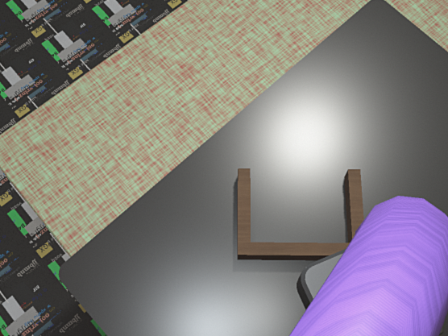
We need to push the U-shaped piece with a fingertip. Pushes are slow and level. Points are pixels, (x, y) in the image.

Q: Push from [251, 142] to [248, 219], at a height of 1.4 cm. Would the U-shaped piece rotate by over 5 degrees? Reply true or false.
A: true
